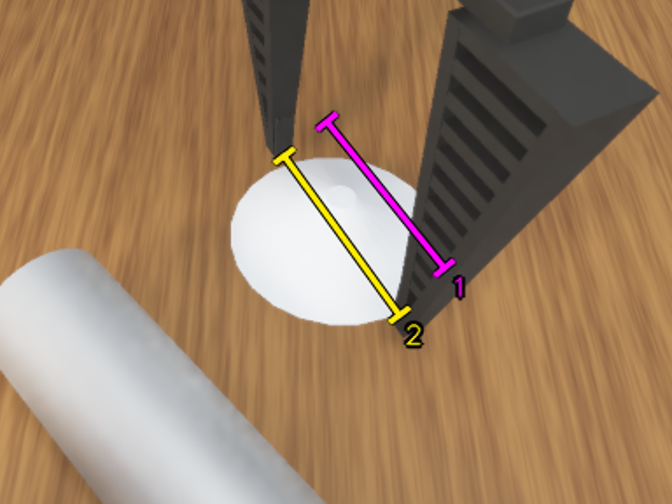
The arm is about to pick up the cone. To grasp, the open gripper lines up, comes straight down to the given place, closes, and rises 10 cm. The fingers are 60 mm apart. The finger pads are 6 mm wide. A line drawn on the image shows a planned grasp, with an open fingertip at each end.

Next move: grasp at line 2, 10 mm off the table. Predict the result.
It slips out of the fingers as they lift.
